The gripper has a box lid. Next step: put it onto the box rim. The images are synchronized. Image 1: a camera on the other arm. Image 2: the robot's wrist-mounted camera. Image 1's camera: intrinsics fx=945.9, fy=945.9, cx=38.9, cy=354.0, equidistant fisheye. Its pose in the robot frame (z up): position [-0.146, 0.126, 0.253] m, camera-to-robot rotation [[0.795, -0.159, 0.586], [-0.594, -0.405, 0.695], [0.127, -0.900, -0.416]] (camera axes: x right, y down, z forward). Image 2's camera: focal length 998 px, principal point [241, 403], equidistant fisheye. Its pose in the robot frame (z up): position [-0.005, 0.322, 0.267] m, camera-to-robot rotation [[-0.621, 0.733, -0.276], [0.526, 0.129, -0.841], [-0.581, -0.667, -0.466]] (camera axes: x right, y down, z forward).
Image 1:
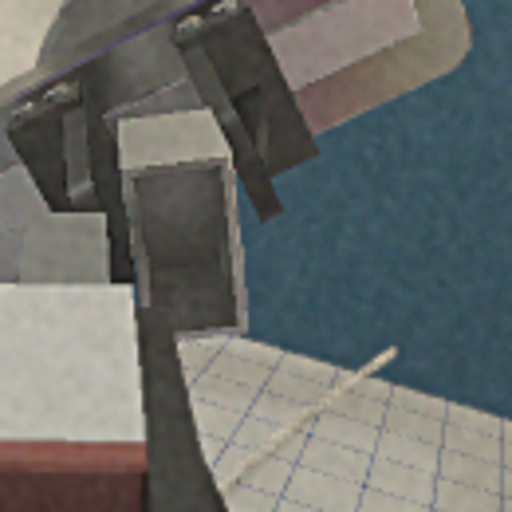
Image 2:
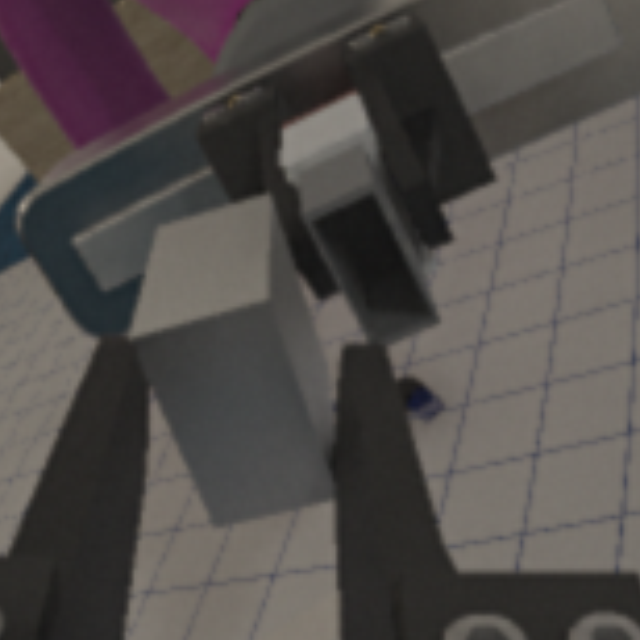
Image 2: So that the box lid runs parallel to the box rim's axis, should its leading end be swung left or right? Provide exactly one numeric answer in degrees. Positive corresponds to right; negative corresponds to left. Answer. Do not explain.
0.8
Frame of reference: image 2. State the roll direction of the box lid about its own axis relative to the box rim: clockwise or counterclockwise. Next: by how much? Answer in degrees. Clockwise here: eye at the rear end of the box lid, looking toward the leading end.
Clockwise, 9.8°
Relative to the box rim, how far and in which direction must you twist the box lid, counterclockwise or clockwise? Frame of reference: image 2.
Twist it 9.8° counterclockwise.
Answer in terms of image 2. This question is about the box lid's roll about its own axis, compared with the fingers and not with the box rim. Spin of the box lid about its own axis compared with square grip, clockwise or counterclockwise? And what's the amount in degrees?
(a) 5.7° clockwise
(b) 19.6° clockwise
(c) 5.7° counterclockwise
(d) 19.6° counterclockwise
d
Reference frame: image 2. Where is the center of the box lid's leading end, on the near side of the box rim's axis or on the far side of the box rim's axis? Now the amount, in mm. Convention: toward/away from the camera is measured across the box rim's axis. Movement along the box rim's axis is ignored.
Far side, 2.8 mm
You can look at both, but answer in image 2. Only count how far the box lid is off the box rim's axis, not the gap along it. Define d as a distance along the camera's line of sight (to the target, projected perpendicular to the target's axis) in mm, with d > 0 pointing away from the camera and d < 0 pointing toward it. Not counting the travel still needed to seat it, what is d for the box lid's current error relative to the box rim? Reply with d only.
2.8
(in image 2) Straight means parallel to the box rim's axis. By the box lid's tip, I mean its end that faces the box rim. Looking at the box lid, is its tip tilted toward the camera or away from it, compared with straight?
toward
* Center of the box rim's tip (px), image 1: [66, 286]
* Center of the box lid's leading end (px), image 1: [187, 253]
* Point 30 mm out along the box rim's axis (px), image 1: [69, 200]
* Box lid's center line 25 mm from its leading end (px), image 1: [176, 200]
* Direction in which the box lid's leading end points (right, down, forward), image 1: [-0.07, 0.45, -0.89]
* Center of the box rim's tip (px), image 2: [373, 269]
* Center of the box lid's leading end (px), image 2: [246, 298]
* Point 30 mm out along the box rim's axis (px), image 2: [393, 364]
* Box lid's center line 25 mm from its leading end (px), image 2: [240, 400]
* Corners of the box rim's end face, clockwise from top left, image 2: [301, 215], [373, 180], [441, 322], [373, 353]
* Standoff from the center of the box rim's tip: 1.7 mm
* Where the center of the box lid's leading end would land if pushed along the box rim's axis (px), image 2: [246, 293]
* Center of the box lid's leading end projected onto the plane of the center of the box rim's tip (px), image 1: [188, 259]
